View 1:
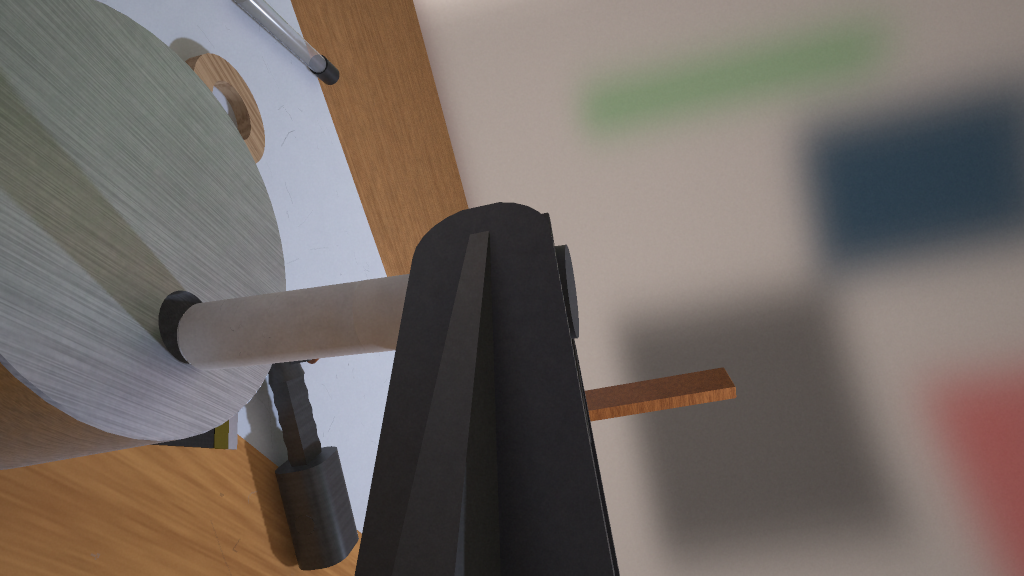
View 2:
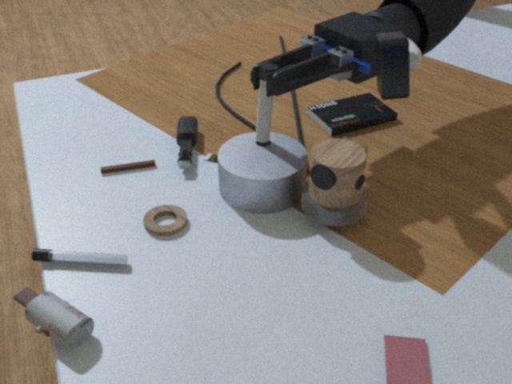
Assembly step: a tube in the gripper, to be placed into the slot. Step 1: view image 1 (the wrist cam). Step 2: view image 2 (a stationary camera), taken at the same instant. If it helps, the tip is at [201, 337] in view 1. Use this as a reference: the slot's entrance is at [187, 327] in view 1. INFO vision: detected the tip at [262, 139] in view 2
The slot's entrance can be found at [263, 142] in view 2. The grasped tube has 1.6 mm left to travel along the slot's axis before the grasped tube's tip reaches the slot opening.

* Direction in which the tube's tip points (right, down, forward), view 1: [-0.97, 0.12, 0.20]
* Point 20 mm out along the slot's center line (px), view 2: [263, 123]
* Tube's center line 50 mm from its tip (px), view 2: [266, 89]
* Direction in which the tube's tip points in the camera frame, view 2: [-0.07, 0.84, 0.54]
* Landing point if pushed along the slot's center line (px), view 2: [262, 141]
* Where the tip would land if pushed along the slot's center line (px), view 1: [193, 338]
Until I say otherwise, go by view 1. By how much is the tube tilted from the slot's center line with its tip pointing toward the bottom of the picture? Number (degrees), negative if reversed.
-4
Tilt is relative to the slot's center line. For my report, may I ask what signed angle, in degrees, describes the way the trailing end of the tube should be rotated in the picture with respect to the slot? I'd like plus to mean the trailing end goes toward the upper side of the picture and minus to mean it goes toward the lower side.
+4°
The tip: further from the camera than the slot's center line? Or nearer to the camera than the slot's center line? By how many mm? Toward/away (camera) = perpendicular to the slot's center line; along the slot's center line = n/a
Further, 0.9 mm
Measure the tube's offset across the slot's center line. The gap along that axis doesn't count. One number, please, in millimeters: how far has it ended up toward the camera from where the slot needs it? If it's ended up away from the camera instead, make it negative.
-0.9 mm
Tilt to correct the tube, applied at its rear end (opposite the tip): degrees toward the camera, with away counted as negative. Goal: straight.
-4°
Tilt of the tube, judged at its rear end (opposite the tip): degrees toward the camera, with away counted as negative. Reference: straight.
4°
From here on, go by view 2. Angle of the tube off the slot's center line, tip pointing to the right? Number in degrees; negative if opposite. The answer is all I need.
-4
